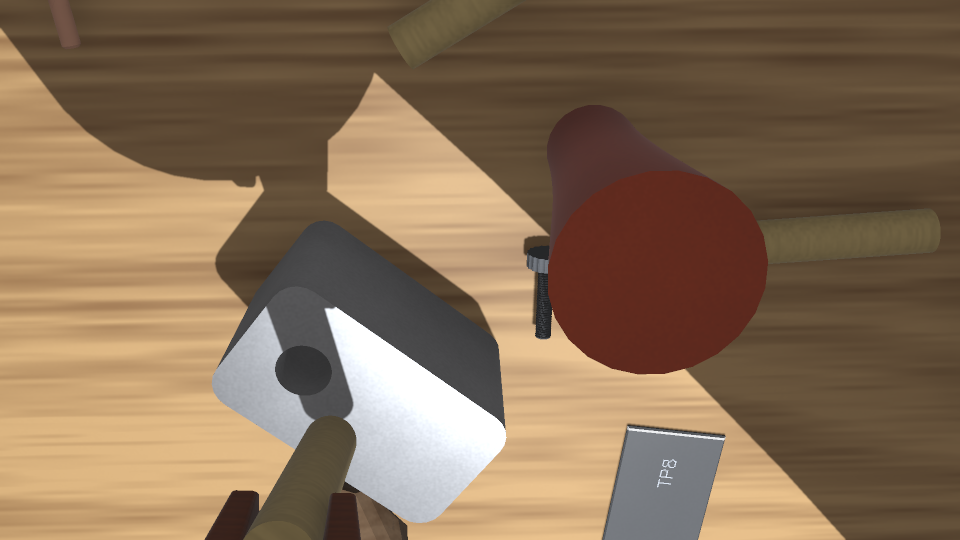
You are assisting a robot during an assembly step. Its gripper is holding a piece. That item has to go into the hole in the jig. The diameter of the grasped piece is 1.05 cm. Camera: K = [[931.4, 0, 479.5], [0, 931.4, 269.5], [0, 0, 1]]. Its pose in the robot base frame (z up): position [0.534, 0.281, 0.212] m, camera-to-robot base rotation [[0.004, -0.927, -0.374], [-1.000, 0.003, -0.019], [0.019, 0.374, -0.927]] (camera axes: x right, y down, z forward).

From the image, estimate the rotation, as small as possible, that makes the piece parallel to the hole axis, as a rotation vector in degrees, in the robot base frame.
[-1, -18, 0]
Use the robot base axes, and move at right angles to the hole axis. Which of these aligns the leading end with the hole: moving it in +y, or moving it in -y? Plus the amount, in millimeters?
+y, 6 mm
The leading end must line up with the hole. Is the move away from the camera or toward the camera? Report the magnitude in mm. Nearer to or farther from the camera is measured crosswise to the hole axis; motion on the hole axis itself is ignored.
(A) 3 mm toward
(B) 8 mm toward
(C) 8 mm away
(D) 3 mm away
B
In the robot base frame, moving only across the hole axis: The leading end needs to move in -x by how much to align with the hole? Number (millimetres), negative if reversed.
-10
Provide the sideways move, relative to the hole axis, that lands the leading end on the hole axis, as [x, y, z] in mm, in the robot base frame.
[10.5, 6.3, 0.0]
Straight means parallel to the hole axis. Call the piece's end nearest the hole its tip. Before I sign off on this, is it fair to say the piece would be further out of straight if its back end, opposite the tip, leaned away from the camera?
No
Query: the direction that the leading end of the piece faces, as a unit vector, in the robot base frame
[-0.31, 0.03, -0.95]
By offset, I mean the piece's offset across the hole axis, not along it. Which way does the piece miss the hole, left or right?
right
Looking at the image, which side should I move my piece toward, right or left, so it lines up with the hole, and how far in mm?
Left, 9 mm
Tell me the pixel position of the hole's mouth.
[303, 370]
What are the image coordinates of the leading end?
[330, 441]
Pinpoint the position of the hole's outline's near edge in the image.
[310, 346]
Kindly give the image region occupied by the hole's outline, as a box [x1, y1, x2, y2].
[275, 345, 331, 395]
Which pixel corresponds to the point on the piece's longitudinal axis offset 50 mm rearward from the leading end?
[291, 527]
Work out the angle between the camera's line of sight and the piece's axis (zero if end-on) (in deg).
16°
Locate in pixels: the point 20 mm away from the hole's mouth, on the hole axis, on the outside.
[286, 421]
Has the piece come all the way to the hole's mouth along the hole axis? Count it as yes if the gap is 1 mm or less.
no
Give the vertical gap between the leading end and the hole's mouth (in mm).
10 mm
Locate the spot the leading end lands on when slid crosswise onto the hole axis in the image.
[295, 395]
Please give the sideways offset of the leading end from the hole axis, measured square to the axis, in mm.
12 mm
